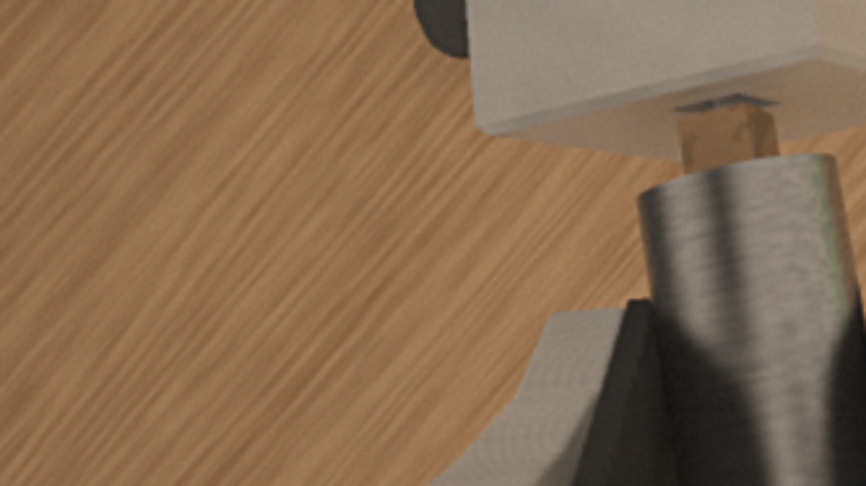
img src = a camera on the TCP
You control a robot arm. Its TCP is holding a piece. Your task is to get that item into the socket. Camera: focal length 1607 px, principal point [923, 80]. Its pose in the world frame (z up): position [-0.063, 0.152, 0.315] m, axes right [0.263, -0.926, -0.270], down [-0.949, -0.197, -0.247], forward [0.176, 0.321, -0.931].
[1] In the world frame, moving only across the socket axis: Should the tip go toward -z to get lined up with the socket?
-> yes
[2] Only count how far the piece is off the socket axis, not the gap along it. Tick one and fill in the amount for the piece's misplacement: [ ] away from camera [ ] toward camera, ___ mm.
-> Toward camera, 1.8 mm
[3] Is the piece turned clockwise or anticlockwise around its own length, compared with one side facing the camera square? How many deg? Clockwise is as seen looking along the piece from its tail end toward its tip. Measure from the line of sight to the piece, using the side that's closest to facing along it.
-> 22° anticlockwise
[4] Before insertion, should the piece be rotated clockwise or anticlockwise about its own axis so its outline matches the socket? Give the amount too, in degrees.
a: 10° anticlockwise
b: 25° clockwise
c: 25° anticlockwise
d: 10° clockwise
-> a
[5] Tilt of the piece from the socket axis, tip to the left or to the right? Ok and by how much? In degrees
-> 3° left
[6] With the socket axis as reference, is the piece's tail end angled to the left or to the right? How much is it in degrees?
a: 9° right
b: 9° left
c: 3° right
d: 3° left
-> c
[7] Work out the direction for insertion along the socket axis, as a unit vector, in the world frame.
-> [0.92, 0.37, 0.09]
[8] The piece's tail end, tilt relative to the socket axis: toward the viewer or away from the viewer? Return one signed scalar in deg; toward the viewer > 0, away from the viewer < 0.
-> 3
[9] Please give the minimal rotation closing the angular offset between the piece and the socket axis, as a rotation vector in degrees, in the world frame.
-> [1, -1, -4]
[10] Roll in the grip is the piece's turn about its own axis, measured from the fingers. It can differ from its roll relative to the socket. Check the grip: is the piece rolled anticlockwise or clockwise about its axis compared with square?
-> anticlockwise
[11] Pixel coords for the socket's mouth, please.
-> [725, 106]
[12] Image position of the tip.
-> [725, 115]
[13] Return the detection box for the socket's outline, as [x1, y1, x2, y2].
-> [671, 94, 778, 117]
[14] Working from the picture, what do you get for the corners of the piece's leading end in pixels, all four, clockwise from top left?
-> [676, 119], [744, 101], [772, 113], [707, 130]
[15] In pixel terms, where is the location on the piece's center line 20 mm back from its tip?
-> [762, 345]
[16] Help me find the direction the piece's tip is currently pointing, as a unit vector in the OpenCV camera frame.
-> [-0.19, -0.95, 0.24]
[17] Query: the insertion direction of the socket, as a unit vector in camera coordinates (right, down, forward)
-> [-0.12, -0.97, 0.20]
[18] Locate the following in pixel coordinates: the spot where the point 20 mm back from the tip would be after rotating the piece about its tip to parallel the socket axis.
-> [749, 348]
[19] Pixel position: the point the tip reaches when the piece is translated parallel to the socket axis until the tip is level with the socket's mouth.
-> [723, 102]
